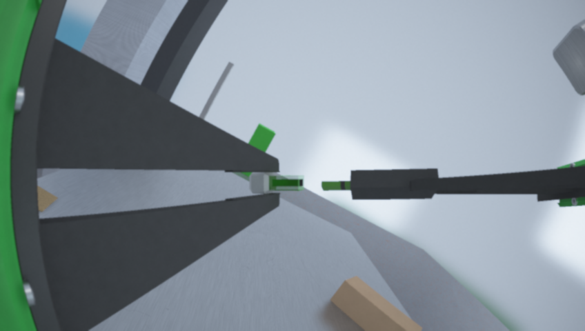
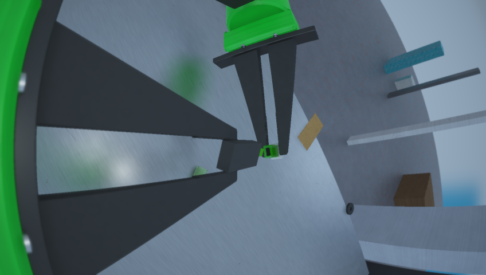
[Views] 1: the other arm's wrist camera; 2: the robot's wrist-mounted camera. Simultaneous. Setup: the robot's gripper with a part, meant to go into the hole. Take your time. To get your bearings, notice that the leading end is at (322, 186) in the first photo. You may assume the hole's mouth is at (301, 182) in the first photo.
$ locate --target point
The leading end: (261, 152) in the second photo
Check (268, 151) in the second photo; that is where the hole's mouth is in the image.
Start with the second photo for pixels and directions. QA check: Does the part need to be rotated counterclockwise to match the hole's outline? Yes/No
Yes
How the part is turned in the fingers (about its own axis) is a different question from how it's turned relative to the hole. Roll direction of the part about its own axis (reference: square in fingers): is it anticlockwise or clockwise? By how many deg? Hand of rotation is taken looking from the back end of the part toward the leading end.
Unclear from this view: somewhere between 42° clockwise and 9° clockwise. A closer look or another angle would help.
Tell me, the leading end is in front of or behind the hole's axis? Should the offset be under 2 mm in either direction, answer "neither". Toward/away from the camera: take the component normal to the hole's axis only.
neither
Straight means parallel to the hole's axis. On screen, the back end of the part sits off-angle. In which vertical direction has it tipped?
Down
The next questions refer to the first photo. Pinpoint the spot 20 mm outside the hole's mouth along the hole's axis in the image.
(345, 182)
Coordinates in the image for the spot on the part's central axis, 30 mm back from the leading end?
(389, 185)
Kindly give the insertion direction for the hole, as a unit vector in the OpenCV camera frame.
[-0.95, 0.02, 0.32]
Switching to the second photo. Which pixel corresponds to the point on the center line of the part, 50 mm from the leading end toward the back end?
(225, 156)
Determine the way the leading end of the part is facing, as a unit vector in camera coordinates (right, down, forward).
[0.47, 0.00, 0.88]
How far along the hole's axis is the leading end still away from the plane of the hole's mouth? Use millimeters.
10 mm
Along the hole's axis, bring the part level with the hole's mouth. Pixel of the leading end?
(266, 151)
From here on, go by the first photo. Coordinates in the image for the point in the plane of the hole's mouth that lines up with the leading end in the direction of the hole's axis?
(301, 186)
